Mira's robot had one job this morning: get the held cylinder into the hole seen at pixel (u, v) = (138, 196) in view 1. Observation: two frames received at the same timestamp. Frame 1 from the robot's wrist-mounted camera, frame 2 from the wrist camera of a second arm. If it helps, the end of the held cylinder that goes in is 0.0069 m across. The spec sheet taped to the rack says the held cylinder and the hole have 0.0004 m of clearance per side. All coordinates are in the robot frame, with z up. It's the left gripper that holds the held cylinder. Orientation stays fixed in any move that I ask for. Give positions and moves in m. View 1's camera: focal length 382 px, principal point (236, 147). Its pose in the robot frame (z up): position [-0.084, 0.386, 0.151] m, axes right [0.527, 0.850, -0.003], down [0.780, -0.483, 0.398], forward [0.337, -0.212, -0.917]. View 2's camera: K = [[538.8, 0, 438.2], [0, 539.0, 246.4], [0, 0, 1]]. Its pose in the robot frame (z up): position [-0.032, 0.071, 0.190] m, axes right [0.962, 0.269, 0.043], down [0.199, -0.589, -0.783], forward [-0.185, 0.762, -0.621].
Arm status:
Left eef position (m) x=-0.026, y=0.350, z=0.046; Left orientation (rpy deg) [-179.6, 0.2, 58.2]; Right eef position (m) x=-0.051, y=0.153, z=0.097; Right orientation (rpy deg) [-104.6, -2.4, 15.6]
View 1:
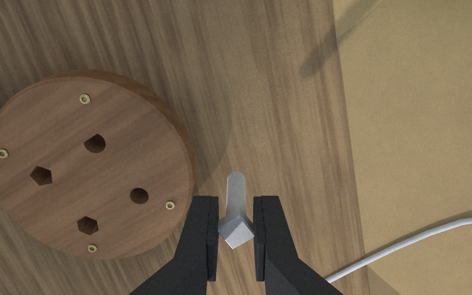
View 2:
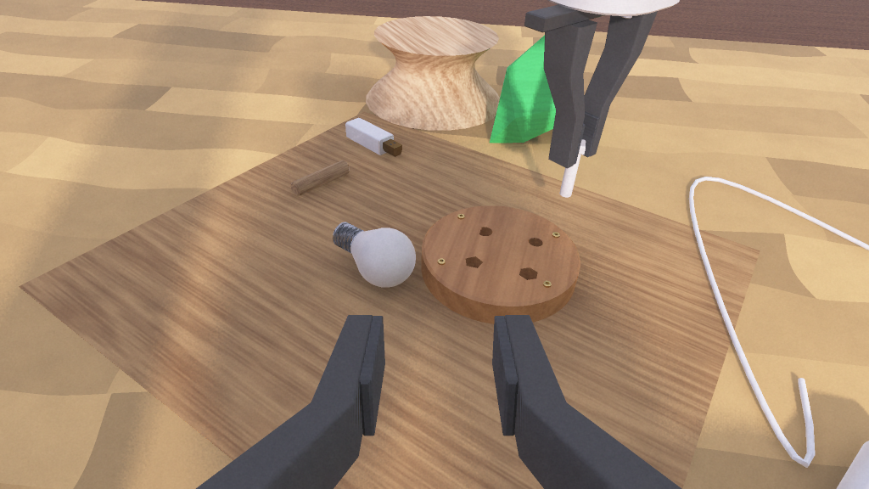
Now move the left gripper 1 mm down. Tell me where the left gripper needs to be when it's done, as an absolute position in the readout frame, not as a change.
x=-0.026, y=0.350, z=0.045
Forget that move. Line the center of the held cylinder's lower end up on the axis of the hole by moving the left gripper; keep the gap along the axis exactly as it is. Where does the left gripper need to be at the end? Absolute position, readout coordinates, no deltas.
x=-0.037, y=0.309, z=0.046
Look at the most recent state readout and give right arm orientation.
[-104.6, -2.4, 15.6]
